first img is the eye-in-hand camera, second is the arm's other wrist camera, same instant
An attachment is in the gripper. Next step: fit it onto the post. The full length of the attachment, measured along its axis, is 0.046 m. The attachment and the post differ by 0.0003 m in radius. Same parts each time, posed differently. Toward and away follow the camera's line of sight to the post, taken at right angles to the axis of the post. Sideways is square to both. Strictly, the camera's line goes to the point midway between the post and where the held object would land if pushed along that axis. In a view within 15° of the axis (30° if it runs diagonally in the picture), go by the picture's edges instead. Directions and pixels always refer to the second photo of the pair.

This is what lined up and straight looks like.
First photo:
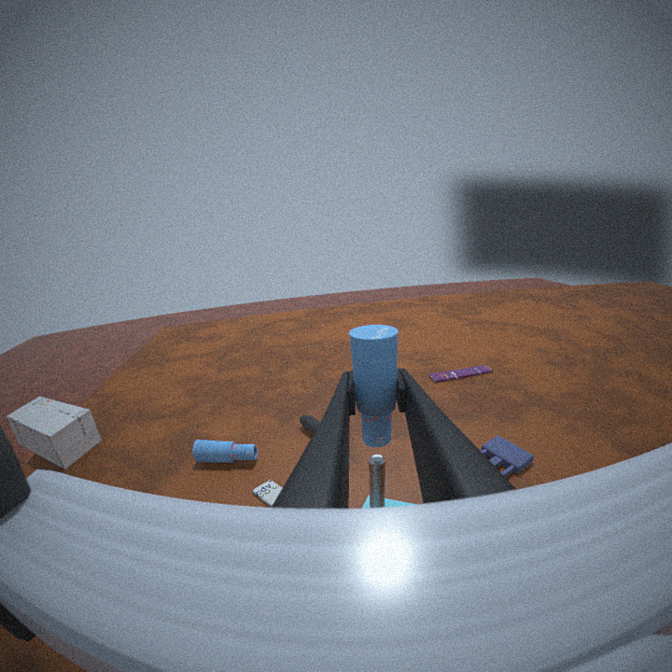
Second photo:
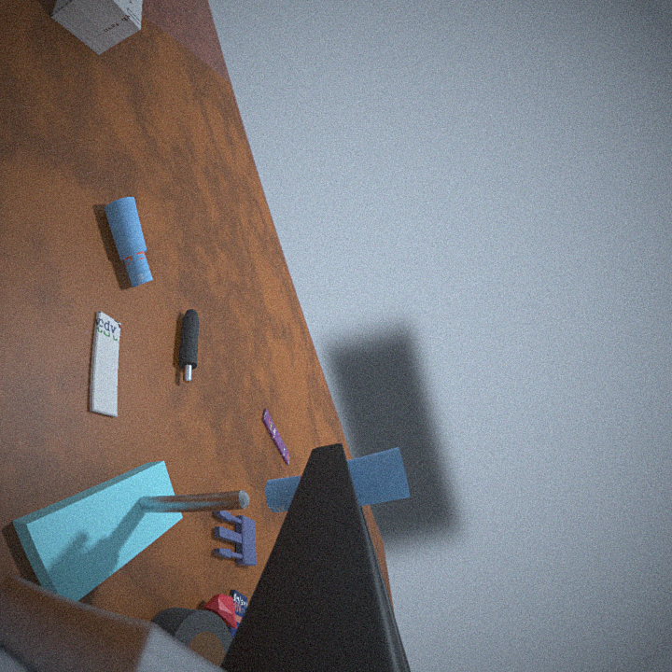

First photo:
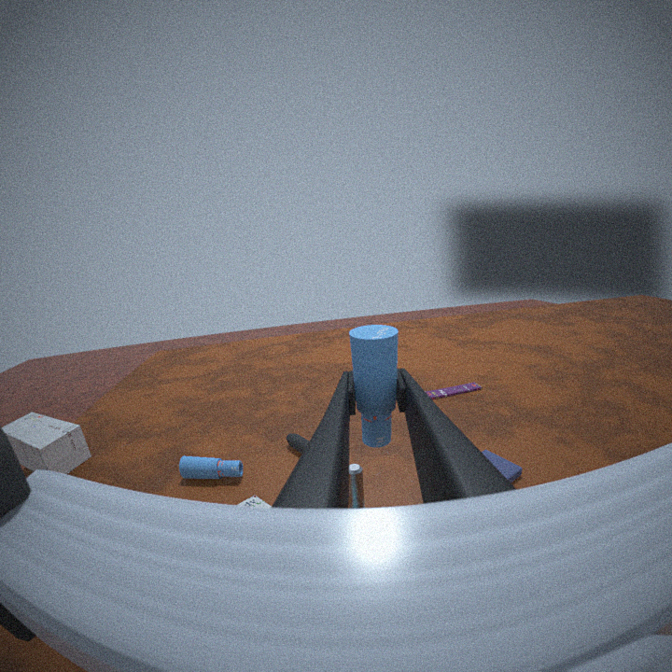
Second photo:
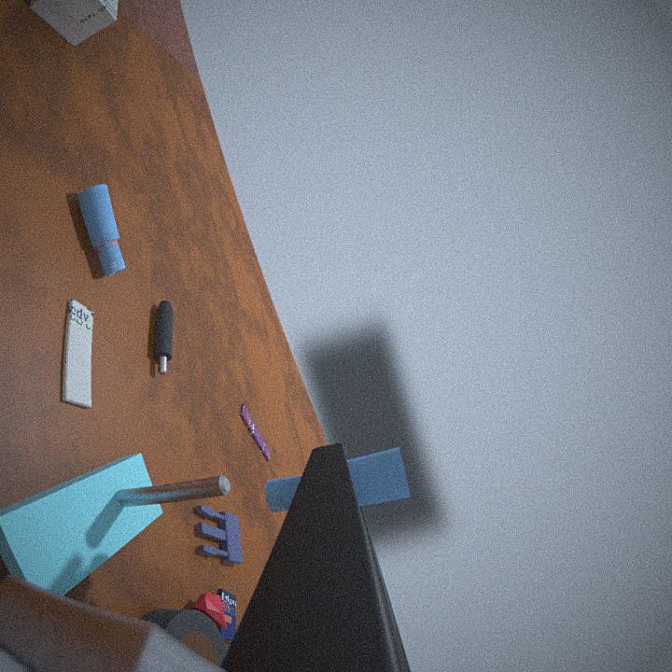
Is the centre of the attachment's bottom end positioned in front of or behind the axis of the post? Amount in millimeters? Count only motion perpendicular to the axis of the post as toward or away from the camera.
7.6 mm behind
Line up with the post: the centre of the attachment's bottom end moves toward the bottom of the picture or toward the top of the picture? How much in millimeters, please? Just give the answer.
6.8 mm up
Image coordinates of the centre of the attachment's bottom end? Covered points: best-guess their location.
(271,496)
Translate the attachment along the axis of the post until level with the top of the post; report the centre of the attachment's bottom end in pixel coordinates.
(239,501)
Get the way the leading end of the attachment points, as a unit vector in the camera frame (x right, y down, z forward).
[-0.97, 0.24, 0.07]

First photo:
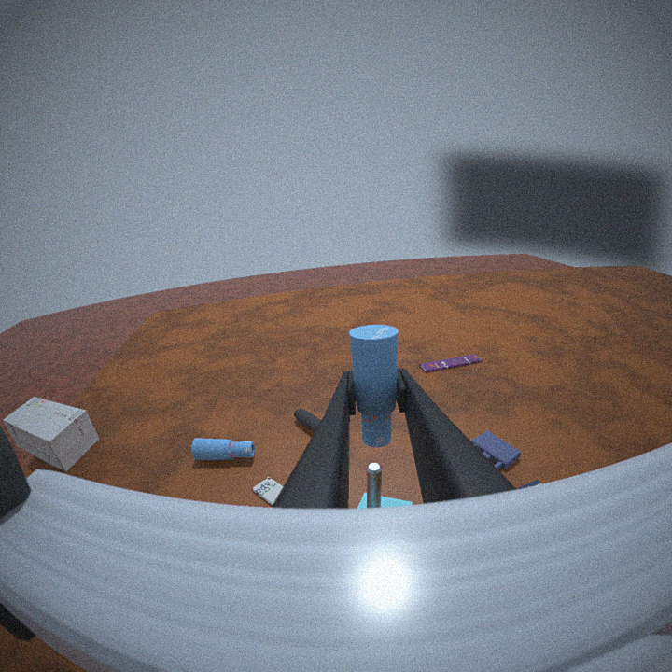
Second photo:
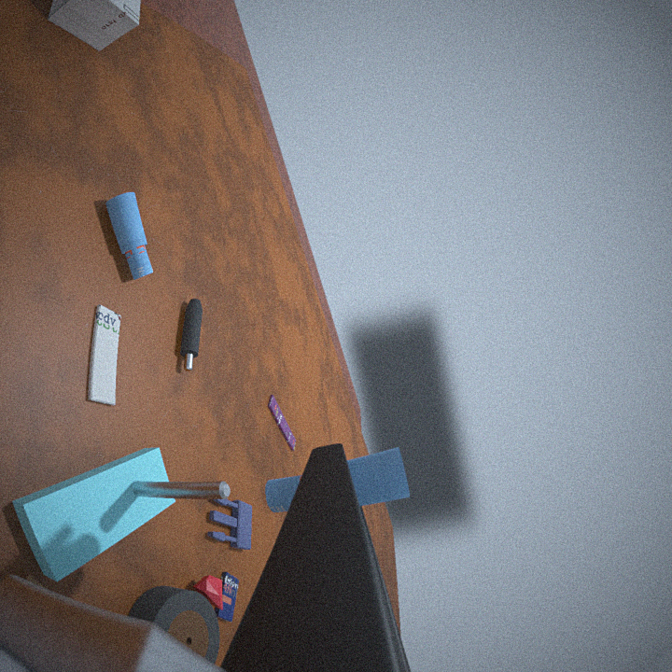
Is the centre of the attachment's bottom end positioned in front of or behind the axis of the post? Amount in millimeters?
1.7 mm in front
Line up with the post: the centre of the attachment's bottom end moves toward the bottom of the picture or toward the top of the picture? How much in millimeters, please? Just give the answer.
2.9 mm up
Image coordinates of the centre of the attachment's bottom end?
(271,496)
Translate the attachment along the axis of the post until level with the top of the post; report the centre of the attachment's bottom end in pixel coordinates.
(224,497)
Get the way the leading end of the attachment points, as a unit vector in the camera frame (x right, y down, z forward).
[-0.97, 0.24, 0.07]

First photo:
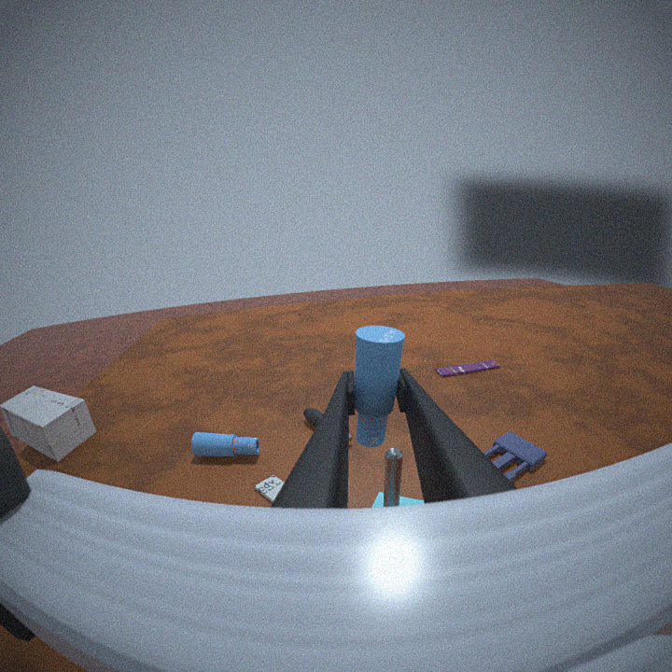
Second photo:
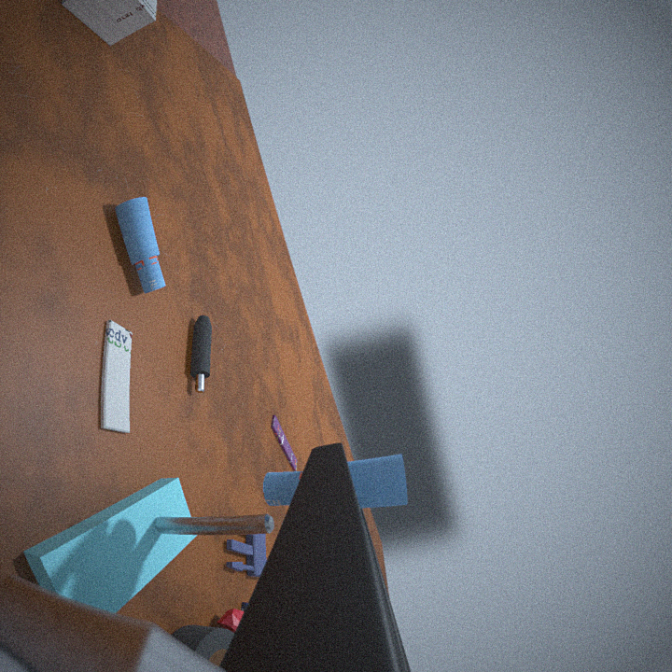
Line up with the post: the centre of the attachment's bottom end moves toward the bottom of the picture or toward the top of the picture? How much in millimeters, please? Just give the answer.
12.4 mm down
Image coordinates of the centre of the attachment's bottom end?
(268,489)
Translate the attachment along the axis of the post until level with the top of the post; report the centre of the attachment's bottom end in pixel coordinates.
(266,489)
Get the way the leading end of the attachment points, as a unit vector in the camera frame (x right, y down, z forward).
[-0.99, 0.13, 0.09]
